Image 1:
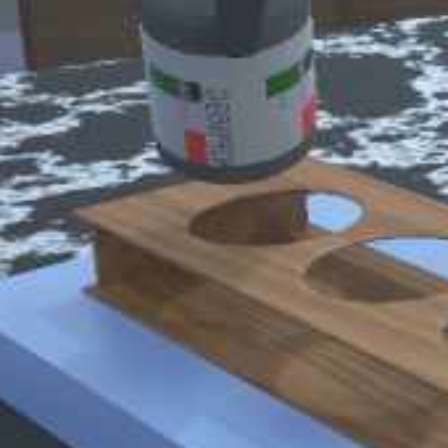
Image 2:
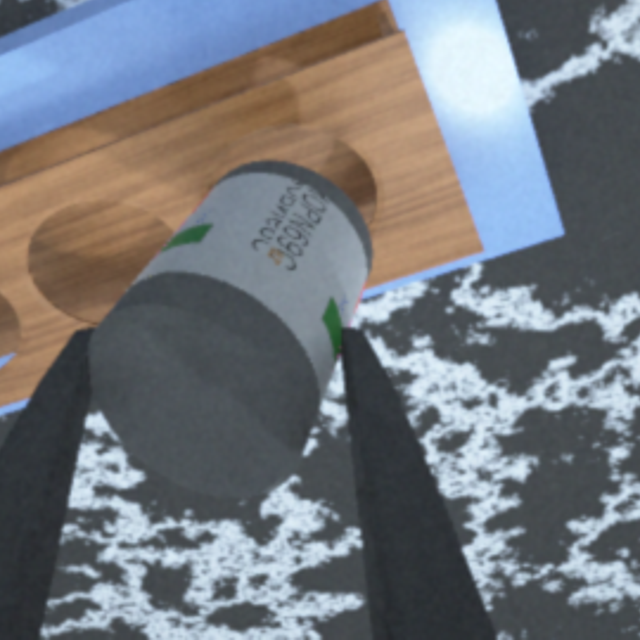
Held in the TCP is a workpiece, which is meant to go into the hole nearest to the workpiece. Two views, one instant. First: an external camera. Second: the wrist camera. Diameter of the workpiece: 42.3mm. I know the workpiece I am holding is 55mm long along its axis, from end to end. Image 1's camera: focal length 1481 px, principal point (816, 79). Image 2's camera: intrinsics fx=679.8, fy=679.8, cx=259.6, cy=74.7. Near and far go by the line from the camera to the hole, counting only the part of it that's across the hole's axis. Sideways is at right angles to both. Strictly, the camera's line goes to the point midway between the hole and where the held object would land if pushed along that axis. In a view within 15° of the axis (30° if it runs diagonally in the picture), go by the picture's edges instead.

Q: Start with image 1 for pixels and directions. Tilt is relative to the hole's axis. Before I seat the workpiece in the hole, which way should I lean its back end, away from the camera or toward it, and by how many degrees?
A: Away from the camera, by 21.8 degrees.
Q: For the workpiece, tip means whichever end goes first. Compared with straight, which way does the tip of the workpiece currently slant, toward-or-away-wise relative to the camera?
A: Away from the camera
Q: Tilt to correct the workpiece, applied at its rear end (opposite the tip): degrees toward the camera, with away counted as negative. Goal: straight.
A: -21.8°
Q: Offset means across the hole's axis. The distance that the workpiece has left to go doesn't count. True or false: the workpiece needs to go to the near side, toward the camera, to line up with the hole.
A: False
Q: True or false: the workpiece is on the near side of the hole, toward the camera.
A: True
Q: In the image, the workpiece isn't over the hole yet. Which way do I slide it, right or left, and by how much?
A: Right, 8.6 mm
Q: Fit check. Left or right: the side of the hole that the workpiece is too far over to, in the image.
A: Left
